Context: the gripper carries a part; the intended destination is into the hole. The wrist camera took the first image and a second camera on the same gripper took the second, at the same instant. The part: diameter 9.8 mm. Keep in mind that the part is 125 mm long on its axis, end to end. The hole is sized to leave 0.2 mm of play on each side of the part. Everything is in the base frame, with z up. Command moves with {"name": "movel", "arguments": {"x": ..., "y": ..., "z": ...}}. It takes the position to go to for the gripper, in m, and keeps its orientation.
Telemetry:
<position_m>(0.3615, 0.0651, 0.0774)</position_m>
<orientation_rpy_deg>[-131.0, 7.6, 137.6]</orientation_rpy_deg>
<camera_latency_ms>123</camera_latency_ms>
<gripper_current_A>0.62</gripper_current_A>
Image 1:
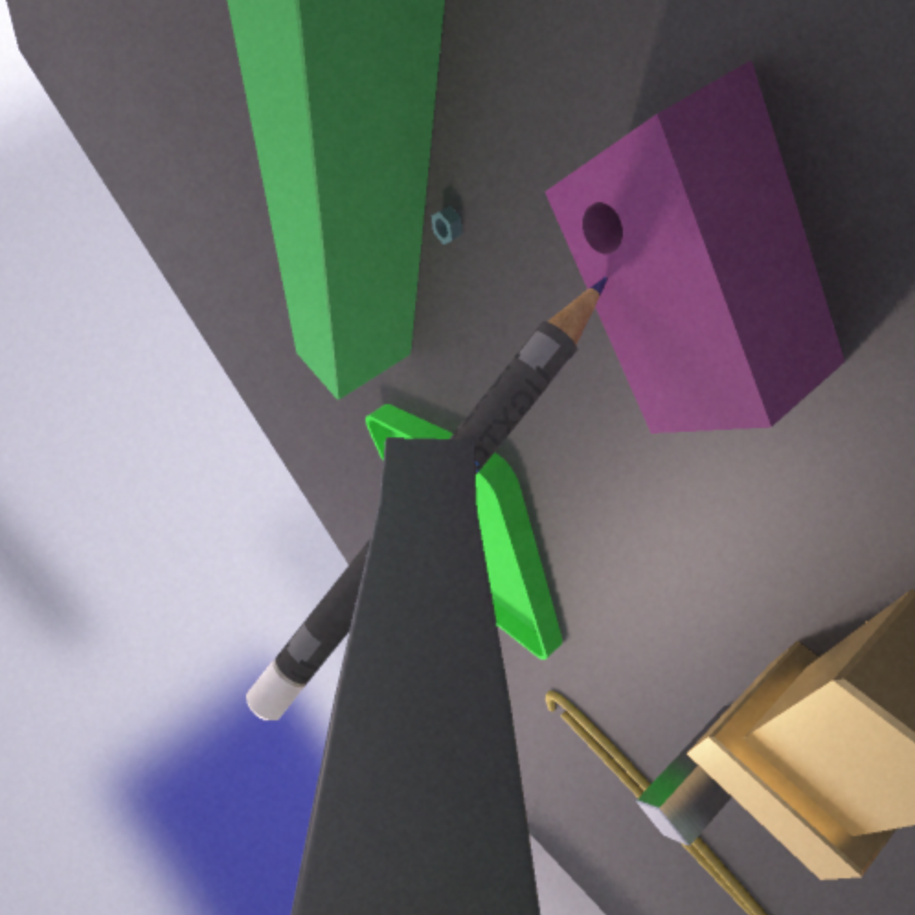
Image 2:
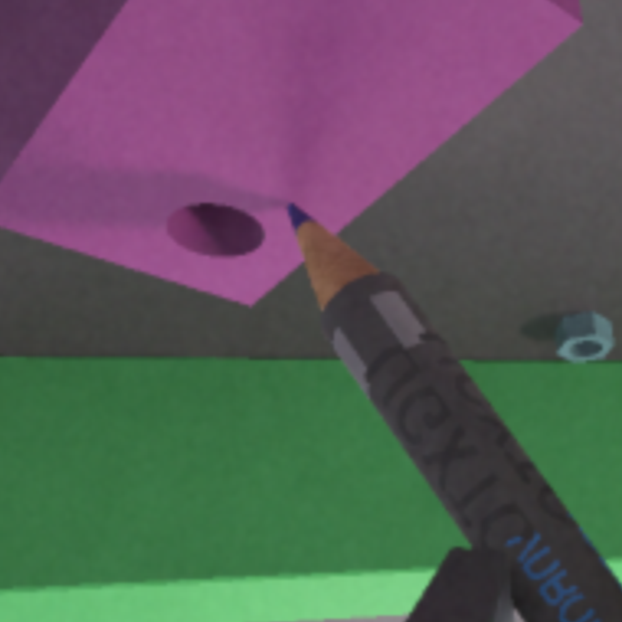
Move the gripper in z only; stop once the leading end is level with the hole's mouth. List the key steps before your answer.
Now at (0.3615, 0.0651, 0.0774)
Move by (0.0000, 0.0000, -0.0004)
x: 0.3615 + 0.0000 = 0.3615
y: 0.0651 + 0.0000 = 0.0651
z: 0.0774 - 0.0004 = 0.0770
=> {"name": "movel", "arguments": {"x": 0.3615, "y": 0.0651, "z": 0.0770}}
